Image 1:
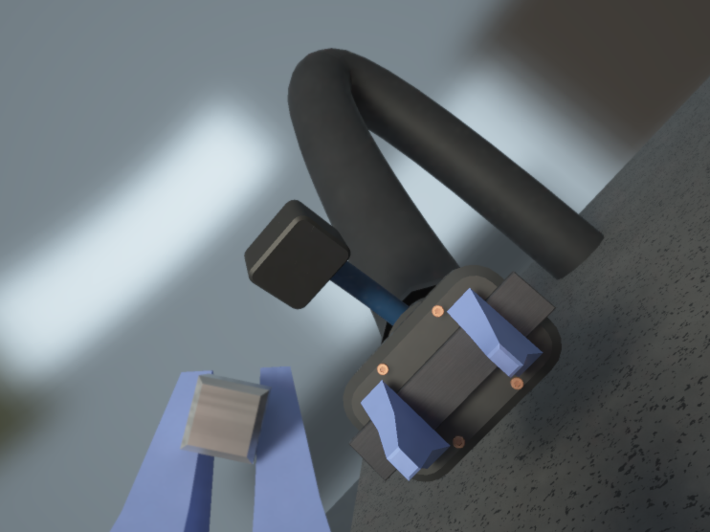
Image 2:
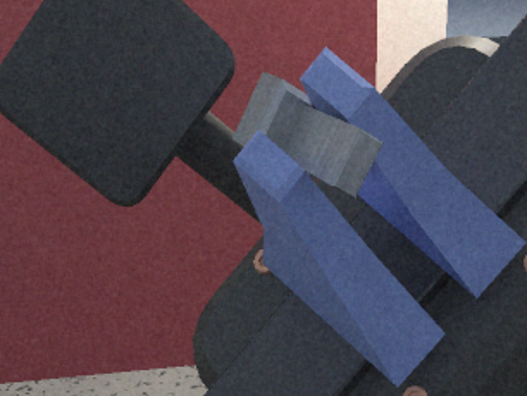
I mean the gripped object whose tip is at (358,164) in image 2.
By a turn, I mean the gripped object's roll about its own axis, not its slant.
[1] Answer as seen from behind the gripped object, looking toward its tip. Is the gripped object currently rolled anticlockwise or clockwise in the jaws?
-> clockwise
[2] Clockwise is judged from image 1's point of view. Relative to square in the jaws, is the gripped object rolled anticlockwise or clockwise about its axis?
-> clockwise
